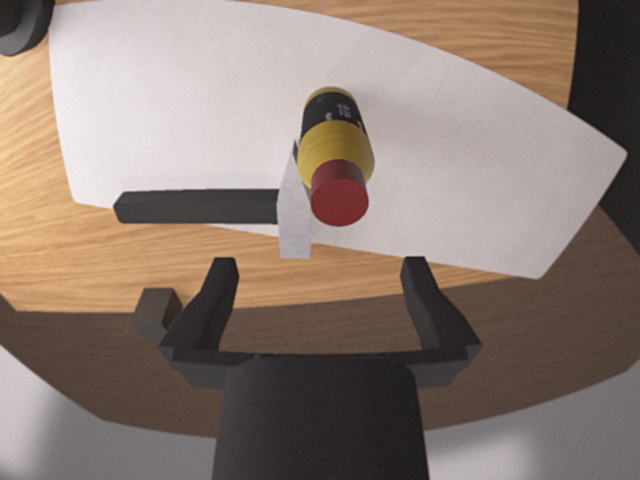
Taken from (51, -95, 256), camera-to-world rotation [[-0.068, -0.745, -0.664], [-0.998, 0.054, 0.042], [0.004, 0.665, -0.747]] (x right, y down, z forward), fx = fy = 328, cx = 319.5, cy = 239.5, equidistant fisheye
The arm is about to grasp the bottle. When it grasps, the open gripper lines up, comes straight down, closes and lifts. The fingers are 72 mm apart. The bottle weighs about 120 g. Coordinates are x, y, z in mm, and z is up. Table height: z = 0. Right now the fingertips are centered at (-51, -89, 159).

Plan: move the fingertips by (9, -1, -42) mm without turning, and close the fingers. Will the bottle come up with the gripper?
Yes.

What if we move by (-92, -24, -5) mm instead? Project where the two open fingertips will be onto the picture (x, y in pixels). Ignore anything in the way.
(310, 357) and (418, 353)

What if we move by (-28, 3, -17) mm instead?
(250, 280) and (384, 280)

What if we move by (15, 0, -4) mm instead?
(230, 236) and (403, 235)

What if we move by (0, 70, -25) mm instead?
(130, 238) and (252, 237)

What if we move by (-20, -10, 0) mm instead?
(267, 296) and (416, 294)

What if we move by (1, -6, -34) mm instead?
(260, 216) and (401, 216)

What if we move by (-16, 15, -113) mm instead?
(251, 172) and (349, 170)

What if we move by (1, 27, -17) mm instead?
(191, 243) and (337, 242)
